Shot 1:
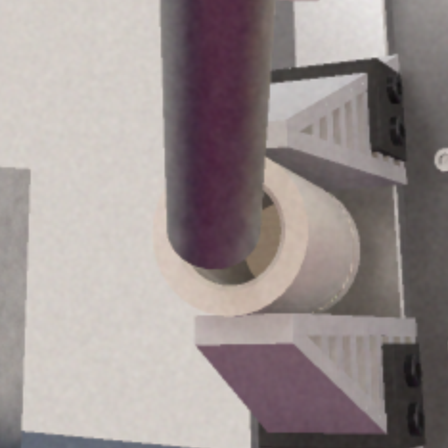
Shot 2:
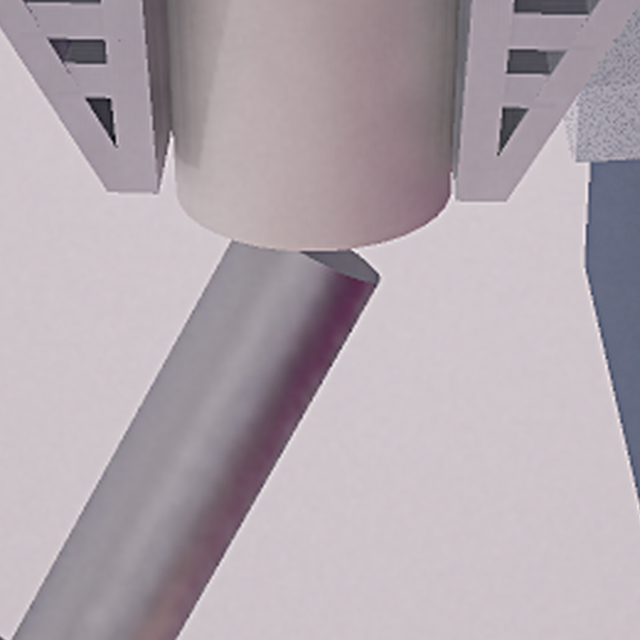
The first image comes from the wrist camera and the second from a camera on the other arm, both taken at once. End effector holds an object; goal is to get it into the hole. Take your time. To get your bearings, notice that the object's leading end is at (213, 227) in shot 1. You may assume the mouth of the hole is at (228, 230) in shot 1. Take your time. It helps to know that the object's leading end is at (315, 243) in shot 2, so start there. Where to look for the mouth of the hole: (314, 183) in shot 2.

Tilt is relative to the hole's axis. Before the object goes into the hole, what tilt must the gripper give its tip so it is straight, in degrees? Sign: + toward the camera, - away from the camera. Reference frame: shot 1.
+8°
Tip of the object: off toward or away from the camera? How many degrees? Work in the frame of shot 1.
Away, 8°
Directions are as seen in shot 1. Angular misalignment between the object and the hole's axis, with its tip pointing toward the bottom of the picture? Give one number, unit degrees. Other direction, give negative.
+32
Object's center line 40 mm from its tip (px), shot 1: (217, 40)
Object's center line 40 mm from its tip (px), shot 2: (111, 607)
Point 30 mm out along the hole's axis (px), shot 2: (316, 458)
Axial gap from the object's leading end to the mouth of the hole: 6.3 mm
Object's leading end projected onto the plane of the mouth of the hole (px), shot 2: (314, 181)
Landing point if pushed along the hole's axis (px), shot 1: (225, 231)
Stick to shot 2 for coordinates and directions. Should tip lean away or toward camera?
toward
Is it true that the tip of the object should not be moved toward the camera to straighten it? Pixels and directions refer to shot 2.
No
